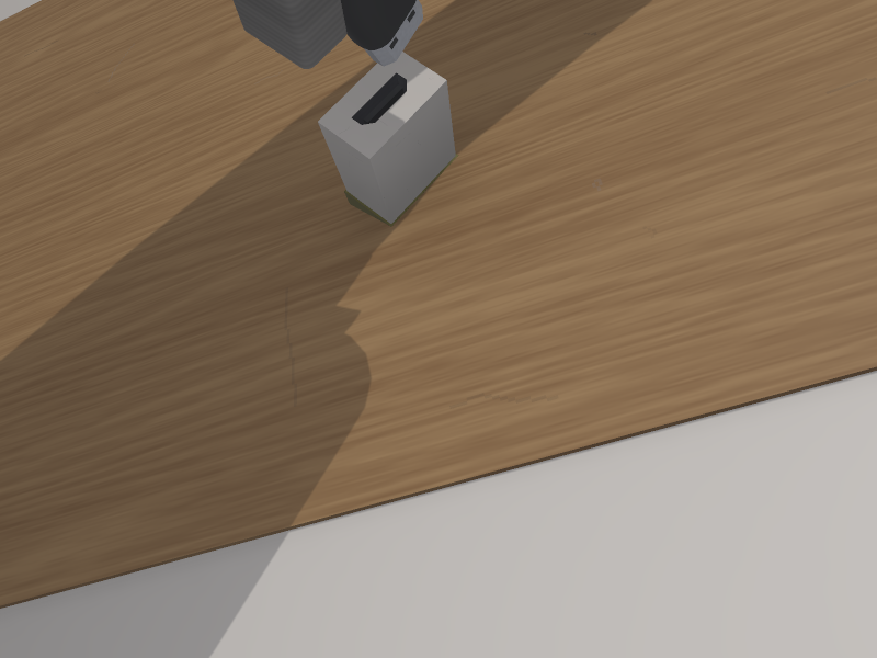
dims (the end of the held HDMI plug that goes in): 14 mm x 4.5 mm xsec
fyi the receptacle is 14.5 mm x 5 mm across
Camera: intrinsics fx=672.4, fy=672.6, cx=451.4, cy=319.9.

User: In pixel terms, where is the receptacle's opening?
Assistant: [382, 100]
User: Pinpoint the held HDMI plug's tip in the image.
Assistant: [401, 36]
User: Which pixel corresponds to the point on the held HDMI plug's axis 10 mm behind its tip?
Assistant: [382, 8]
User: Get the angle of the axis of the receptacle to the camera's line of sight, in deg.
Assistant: 39
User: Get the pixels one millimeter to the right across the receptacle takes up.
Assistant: 4.7
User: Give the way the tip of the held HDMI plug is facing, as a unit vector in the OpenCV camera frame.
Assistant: [0.28, 0.11, 0.95]
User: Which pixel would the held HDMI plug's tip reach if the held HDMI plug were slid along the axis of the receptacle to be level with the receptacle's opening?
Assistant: [408, 73]
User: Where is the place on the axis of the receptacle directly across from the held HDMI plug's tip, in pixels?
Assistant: [373, 64]
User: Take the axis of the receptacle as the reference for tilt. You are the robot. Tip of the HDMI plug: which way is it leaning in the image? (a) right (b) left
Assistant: a
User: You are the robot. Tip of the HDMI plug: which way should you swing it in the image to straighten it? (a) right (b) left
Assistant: b
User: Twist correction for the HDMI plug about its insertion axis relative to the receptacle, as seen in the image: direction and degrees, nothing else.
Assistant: clockwise 3°
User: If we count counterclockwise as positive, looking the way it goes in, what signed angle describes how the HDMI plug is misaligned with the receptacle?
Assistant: 3°
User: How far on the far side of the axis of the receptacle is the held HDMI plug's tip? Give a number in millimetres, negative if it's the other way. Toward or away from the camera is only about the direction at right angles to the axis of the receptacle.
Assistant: 5
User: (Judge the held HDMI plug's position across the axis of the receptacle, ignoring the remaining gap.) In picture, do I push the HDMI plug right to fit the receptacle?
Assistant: No
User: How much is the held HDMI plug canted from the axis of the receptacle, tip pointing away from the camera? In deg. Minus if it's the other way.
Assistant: 10
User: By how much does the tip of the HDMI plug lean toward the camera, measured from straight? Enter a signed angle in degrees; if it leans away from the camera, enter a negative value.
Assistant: -10°
